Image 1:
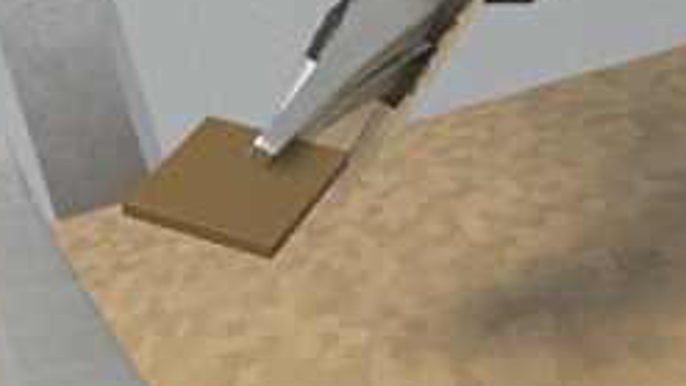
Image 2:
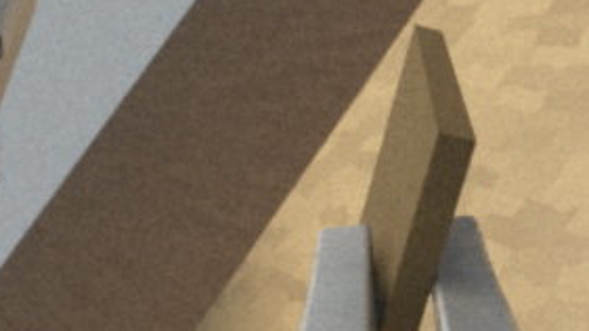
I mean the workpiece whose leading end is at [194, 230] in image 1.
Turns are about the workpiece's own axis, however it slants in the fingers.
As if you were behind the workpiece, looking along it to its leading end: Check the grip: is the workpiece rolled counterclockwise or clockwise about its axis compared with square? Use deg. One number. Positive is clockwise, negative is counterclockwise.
20
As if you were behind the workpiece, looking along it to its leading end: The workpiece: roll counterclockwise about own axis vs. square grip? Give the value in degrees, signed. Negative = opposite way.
-20
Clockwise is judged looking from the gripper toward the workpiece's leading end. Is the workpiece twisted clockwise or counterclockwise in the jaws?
Clockwise
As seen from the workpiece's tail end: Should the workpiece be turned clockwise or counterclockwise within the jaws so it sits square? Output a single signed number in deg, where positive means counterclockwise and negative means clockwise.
20
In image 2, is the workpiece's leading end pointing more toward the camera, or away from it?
Away
